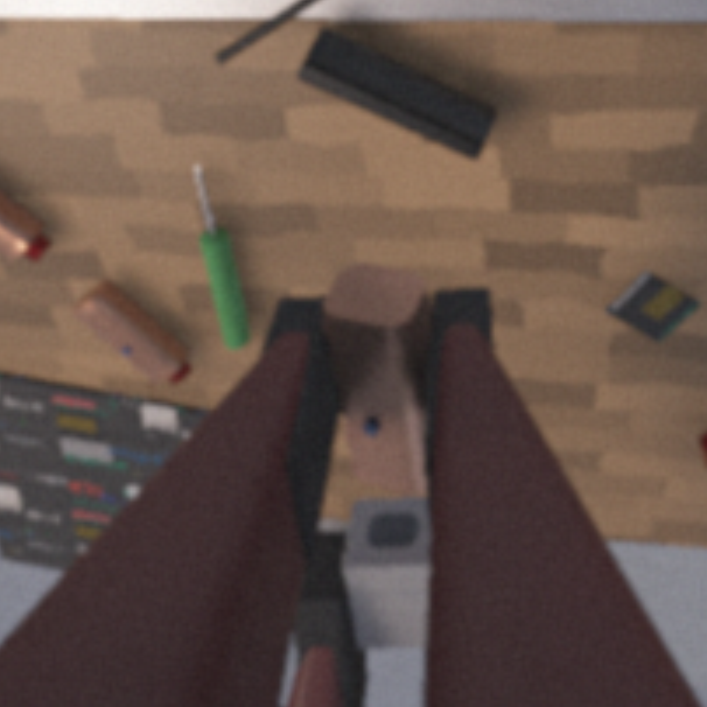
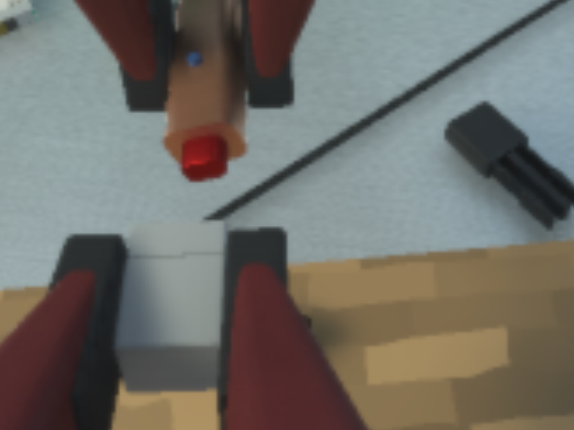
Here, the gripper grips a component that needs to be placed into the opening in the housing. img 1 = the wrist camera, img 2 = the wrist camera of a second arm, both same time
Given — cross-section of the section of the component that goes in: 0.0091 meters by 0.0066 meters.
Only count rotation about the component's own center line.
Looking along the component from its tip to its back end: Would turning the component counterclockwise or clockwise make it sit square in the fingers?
clockwise
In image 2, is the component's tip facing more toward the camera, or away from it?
toward
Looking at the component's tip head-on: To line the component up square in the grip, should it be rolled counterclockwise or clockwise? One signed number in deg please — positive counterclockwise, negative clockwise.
-18.3
